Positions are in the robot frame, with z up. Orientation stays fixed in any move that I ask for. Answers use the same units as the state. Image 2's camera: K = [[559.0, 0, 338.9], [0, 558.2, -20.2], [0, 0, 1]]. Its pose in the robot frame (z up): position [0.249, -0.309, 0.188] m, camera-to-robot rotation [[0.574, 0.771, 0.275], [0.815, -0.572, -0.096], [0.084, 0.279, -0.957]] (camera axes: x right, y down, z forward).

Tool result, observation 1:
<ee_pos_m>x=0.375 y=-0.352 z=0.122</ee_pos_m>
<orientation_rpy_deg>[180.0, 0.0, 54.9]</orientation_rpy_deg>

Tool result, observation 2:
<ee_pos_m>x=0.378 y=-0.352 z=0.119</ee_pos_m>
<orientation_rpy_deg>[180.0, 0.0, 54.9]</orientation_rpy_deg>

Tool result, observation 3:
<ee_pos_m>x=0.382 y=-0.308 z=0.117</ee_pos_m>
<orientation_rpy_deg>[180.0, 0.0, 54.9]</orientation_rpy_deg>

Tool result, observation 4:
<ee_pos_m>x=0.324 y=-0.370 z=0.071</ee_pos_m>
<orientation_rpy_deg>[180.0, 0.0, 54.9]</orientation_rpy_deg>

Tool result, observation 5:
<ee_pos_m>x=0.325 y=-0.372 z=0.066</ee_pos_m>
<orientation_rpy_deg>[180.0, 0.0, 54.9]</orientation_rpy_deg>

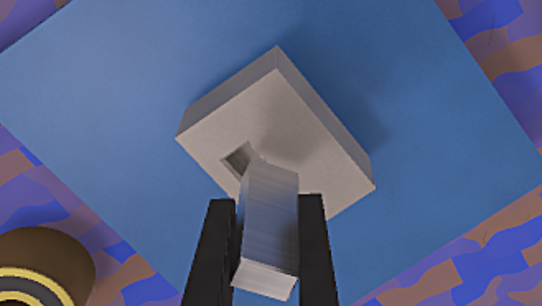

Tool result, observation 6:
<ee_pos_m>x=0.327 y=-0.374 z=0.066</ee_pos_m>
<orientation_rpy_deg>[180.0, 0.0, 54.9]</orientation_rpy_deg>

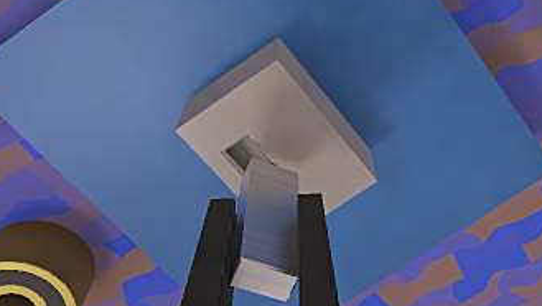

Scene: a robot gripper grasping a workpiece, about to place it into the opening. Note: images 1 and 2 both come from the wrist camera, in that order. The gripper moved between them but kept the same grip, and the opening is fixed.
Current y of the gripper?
-0.374 m
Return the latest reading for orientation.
[180.0, 0.0, 54.9]
